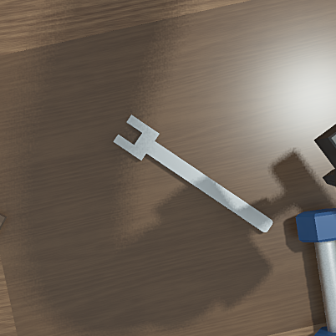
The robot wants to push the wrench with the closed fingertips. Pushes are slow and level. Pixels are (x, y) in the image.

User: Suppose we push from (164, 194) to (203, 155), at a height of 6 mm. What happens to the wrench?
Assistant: It slides, and turns clockwise by about 20° (seen from above).
